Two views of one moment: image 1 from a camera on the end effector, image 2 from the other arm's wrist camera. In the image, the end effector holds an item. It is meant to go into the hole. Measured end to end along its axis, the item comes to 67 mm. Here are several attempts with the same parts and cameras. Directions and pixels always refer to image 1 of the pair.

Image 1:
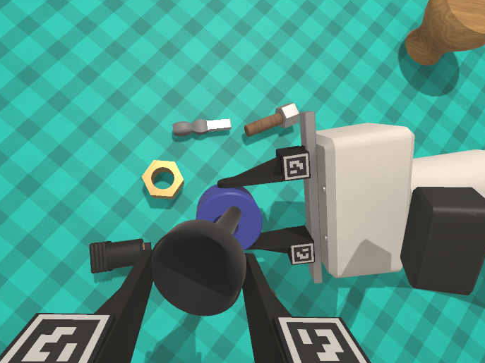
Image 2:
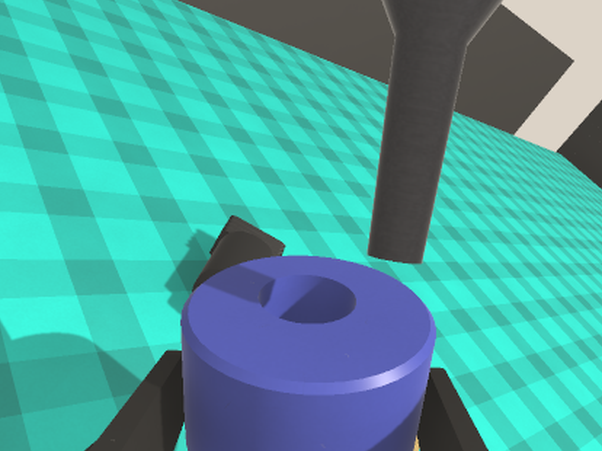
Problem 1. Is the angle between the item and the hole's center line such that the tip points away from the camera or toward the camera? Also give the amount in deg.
away, 5 degrees
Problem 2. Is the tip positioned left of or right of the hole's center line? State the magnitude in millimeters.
right, 8 mm
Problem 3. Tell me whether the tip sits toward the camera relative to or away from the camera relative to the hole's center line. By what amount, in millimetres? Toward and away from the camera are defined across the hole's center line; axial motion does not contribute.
toward, 14 mm
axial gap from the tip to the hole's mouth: 13 mm

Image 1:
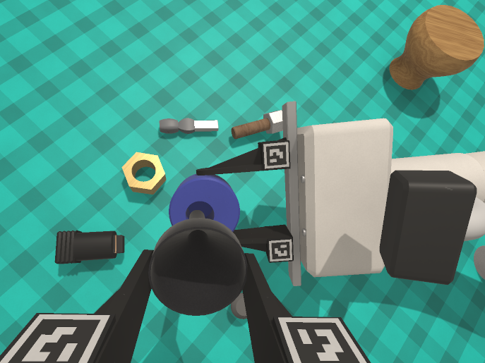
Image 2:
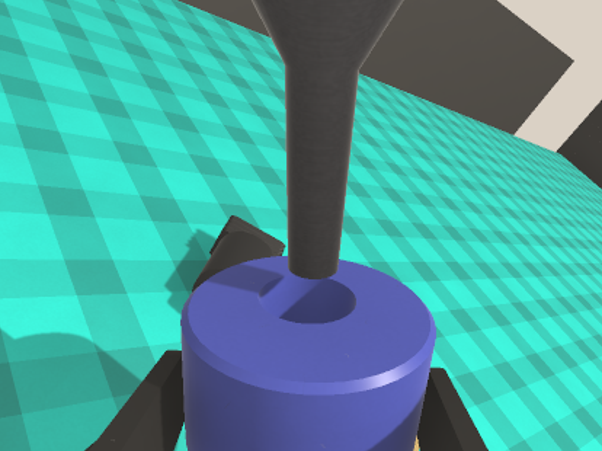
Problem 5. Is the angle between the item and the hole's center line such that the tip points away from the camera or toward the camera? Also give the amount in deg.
toward, 1 degree
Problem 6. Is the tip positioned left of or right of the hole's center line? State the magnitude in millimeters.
left, 2 mm
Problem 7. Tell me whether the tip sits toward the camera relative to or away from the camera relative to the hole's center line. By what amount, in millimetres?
0 mm
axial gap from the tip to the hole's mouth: 6 mm

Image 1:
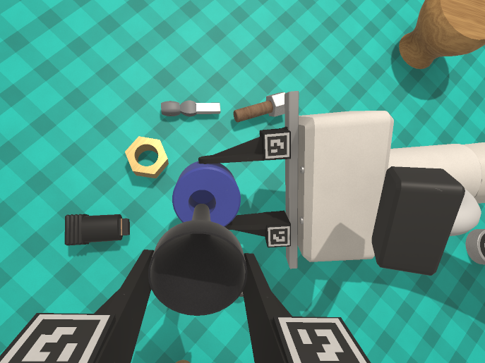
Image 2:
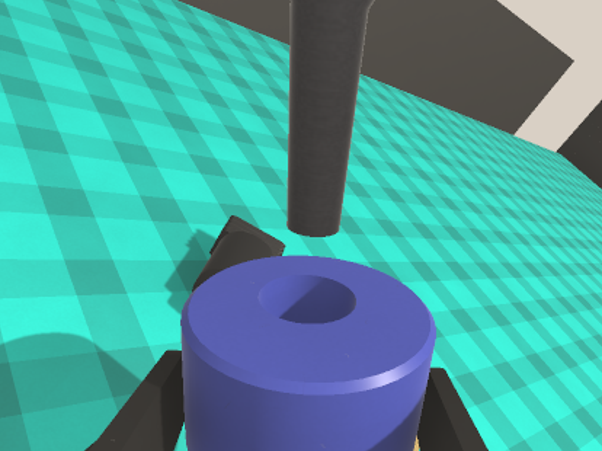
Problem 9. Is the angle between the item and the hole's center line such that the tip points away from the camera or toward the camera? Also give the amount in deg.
0 degrees
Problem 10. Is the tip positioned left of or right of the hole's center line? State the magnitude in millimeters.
0 mm
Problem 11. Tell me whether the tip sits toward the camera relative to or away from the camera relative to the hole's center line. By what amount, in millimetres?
0 mm
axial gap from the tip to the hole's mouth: 14 mm

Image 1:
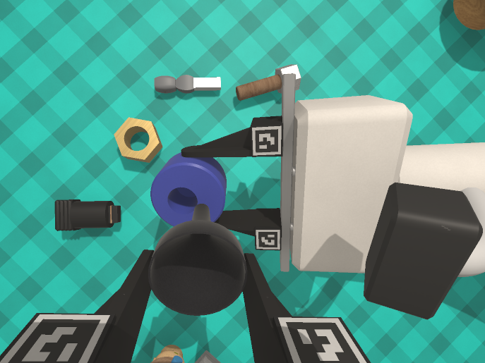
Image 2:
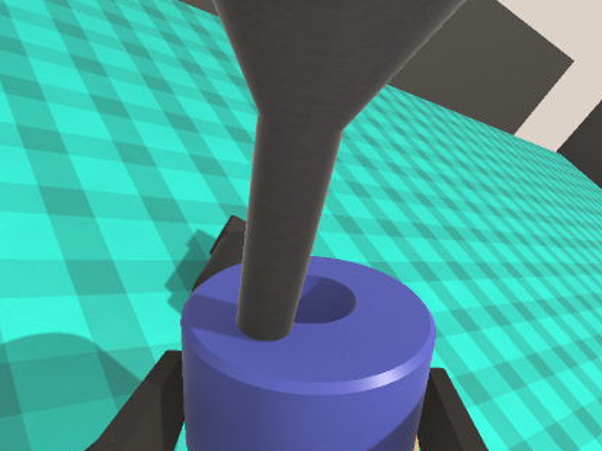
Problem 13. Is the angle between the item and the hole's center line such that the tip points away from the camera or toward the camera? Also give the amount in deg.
away, 9 degrees
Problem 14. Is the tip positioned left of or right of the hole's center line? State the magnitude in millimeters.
right, 13 mm
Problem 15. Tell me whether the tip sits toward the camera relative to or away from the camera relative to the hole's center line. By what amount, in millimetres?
away, 2 mm
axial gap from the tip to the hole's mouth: 1 mm

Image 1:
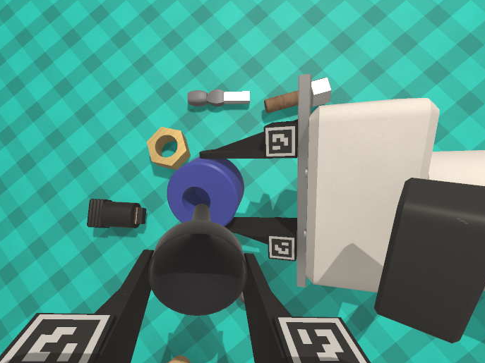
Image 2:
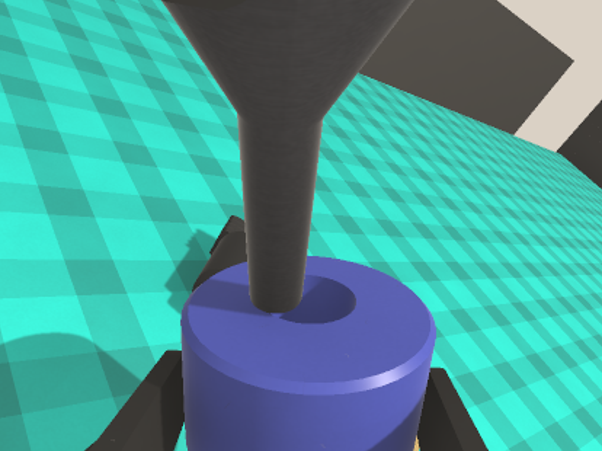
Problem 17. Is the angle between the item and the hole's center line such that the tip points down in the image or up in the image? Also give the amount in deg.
down, 2 degrees
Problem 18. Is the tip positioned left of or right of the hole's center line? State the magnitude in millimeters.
right, 4 mm
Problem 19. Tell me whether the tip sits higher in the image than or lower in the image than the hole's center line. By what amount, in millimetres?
lower, 5 mm
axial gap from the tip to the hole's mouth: 2 mm
